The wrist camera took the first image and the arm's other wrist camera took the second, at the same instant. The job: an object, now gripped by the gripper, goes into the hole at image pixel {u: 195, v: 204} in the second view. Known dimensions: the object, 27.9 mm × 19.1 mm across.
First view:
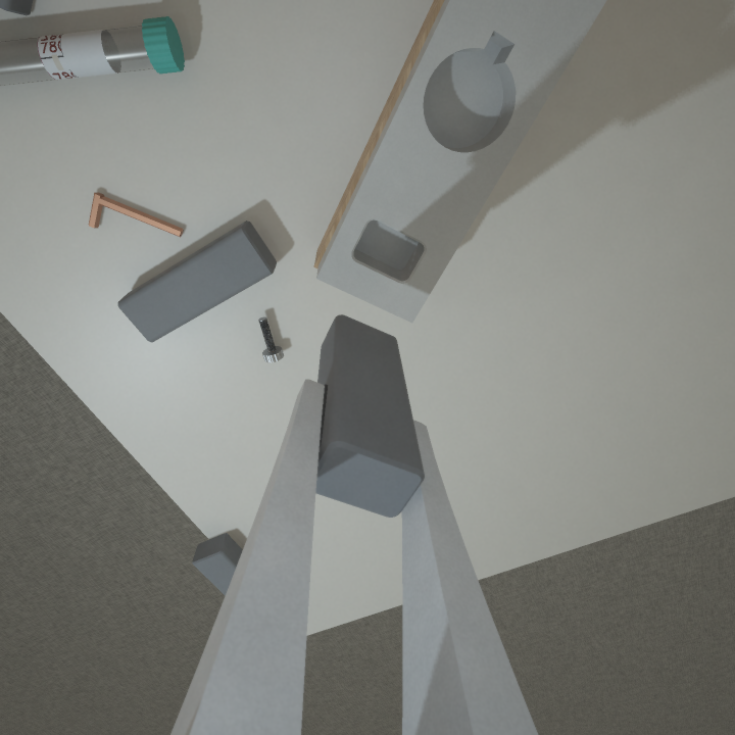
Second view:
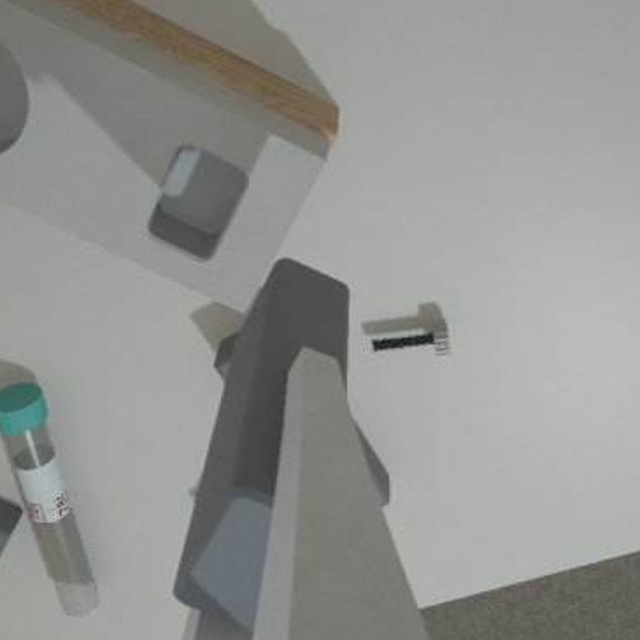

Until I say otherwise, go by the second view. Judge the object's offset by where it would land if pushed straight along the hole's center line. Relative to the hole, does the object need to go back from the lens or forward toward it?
Forward toward the lens, 5.4 mm.
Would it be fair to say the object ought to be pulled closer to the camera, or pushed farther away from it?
pulled
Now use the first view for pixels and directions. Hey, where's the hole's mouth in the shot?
[388, 252]
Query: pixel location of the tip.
[359, 343]
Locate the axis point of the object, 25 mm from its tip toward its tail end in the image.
[360, 374]
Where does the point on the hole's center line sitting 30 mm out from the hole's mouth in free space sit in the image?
[394, 273]
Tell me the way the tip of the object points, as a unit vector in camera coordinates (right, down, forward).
[-0.02, -0.48, 0.88]
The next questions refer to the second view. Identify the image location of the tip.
[291, 315]
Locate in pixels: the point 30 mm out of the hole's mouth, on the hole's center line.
[174, 250]
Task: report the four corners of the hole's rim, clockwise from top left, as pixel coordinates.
[182, 142], [250, 175], [207, 262], [143, 232]
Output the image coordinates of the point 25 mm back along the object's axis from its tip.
[283, 371]
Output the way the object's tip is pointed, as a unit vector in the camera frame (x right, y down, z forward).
[0.10, -0.52, 0.85]
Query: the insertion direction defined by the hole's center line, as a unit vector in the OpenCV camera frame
[0.10, -0.52, 0.85]
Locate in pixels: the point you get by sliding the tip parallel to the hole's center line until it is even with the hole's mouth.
[300, 255]
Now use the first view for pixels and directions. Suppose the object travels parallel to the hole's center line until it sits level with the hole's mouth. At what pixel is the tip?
[357, 310]
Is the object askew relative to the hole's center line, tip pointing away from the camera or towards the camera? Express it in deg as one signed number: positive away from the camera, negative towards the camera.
0
